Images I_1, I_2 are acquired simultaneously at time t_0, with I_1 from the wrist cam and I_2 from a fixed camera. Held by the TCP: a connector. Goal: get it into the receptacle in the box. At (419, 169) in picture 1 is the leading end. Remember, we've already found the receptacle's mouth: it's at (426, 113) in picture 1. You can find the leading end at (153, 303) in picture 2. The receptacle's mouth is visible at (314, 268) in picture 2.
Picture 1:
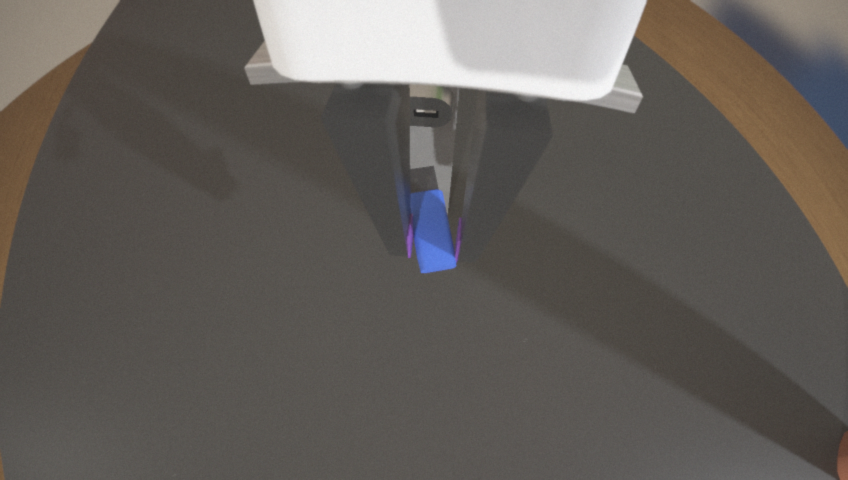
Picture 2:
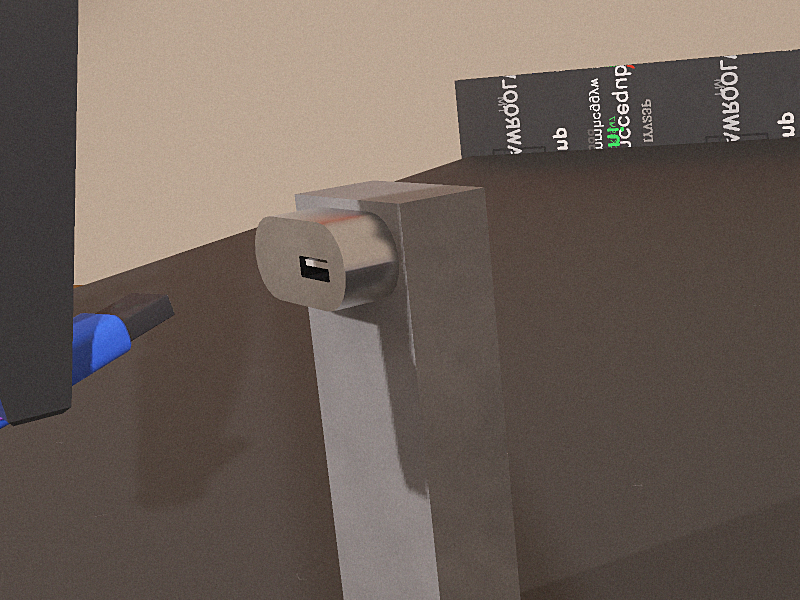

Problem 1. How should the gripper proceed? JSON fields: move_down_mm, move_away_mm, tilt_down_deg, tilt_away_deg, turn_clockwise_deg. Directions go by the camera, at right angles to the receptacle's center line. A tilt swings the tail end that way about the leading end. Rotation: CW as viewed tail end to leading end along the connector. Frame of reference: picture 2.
{"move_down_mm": 0.1, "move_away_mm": 1.1, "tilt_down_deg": -16, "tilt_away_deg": 13, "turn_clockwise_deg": 0}
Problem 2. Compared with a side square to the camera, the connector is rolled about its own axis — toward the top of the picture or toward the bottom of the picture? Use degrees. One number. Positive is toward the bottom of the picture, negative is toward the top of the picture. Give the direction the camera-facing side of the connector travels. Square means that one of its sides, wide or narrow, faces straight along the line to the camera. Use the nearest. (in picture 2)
20
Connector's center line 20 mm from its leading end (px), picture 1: (428, 212)
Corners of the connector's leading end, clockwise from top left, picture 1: (405, 169), (433, 165), (433, 170), (406, 174)
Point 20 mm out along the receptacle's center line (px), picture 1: (421, 141)
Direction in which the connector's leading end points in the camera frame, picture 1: [-0.17, -0.95, 0.27]
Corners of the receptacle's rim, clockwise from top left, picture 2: (298, 255), (327, 260), (330, 282), (301, 276)
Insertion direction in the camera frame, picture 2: [0.82, -0.20, 0.53]
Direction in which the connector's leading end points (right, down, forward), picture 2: [0.60, -0.44, 0.67]
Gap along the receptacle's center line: 38 mm
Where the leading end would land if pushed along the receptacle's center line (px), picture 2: (316, 267)
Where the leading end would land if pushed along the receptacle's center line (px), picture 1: (428, 113)
